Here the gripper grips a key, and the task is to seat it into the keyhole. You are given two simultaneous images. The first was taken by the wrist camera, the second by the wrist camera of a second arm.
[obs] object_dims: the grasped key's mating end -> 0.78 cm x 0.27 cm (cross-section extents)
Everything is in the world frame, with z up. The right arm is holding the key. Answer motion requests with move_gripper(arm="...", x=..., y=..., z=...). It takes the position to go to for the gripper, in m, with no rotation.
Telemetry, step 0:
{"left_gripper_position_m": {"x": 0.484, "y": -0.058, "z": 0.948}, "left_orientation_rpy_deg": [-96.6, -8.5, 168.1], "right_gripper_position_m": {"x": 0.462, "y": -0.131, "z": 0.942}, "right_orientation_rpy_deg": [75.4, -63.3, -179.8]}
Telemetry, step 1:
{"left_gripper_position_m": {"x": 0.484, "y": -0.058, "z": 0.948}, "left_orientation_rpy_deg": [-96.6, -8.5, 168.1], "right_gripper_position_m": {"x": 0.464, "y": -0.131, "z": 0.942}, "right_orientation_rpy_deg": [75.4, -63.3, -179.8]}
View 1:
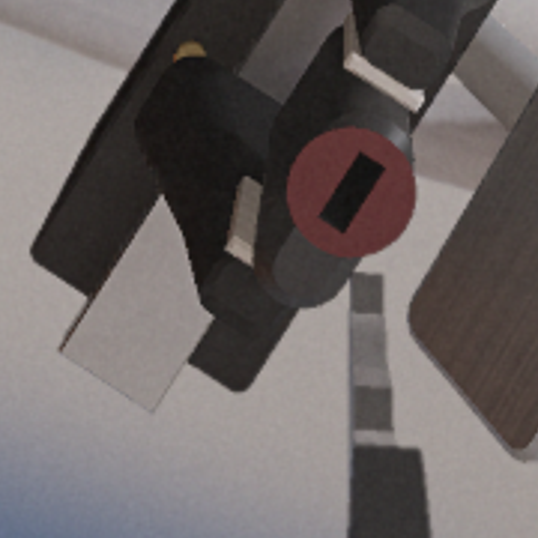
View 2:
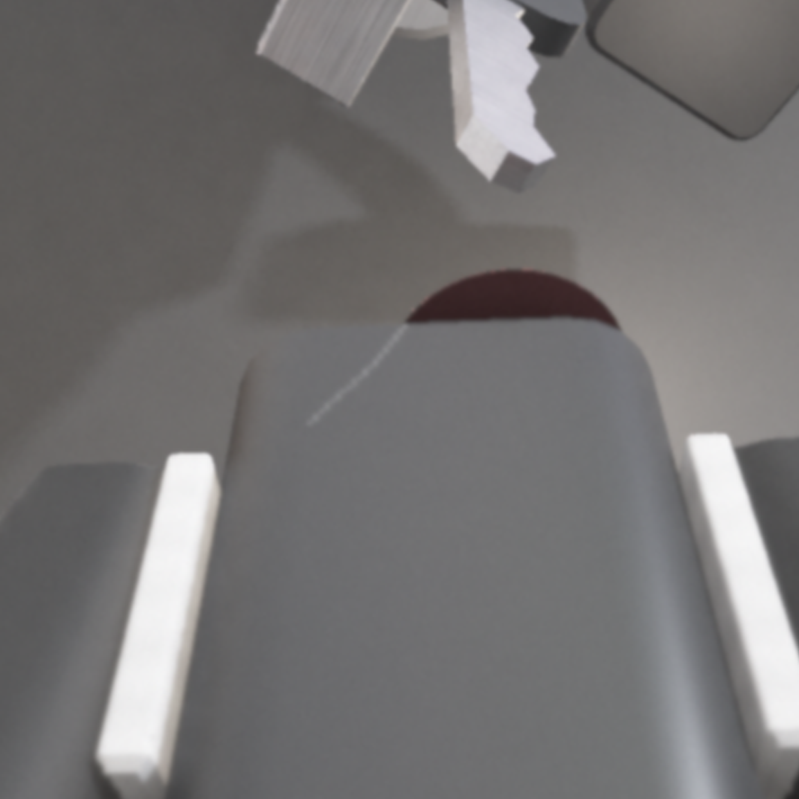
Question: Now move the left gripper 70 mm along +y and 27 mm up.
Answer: move_gripper(arm="left", x=0.484, y=0.012, z=0.975)
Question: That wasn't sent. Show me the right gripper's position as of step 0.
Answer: {"x": 0.462, "y": -0.131, "z": 0.942}
